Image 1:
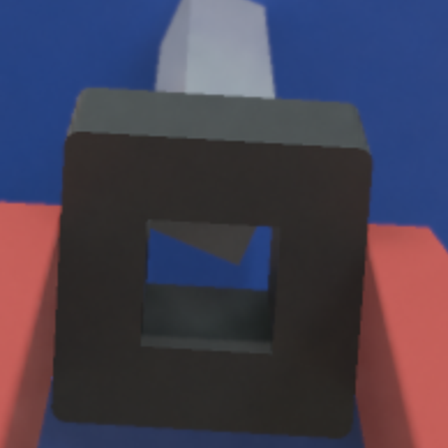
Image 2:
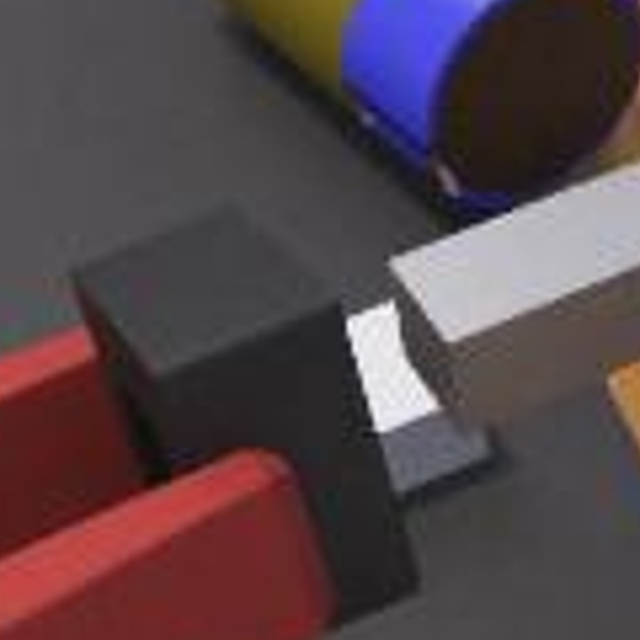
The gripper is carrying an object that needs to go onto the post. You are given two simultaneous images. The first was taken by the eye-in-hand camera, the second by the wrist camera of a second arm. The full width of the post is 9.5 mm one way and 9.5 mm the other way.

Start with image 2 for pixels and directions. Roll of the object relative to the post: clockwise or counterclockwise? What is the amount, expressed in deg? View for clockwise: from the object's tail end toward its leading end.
counterclockwise, 20.4°
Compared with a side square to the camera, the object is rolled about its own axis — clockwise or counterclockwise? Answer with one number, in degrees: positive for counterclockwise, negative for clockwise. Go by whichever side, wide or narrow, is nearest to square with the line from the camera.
-26.4
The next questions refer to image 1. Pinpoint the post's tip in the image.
(211, 197)
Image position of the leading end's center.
(210, 228)
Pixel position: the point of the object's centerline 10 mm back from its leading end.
(210, 273)
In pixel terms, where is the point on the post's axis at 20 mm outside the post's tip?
(210, 287)
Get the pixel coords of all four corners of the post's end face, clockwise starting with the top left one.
(182, 127), (283, 170), (238, 265), (139, 223)
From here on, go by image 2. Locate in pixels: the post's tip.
(424, 349)
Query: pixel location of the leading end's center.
(325, 391)
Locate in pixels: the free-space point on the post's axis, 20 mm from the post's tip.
(163, 462)
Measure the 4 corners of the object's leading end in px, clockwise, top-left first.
(230, 199), (339, 297), (426, 596), (314, 470)
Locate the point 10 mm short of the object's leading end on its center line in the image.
(193, 447)
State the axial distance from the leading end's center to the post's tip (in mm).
7.7 mm
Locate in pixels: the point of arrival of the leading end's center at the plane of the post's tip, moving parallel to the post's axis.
(424, 349)
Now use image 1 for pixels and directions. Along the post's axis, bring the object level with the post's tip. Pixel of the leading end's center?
(211, 197)
